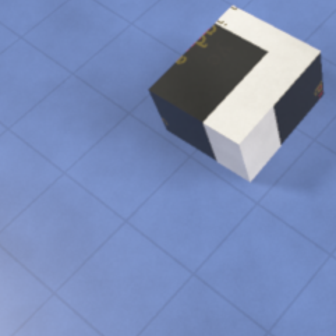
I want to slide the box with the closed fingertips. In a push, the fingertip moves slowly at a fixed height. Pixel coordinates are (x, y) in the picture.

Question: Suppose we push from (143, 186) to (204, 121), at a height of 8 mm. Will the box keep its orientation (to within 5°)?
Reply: No
